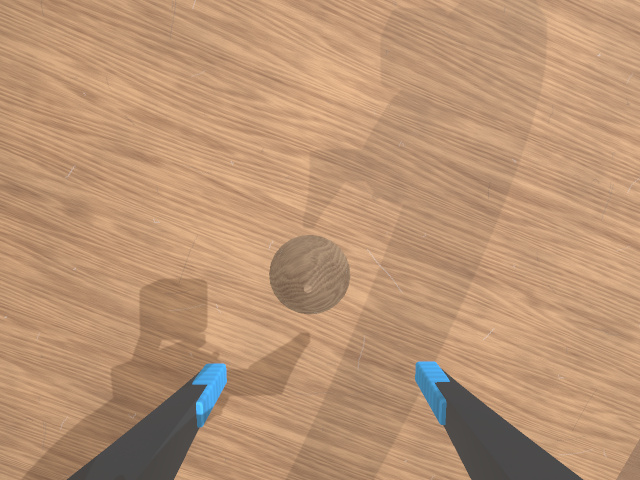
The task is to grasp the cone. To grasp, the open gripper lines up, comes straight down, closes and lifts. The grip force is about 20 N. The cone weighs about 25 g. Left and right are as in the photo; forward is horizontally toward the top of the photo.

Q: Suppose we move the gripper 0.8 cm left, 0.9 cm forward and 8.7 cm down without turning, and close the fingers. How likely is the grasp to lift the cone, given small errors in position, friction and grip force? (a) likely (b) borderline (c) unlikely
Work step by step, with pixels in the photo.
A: Open fingertips: (258, 284) and (359, 283)
Their height above the table: 2.5 cm
Way in: clear.
The fingers overlap it by 1.1 cm from their tips.
They meet a corner or a slope.
That's too steep for friction to hold.
Answer: c
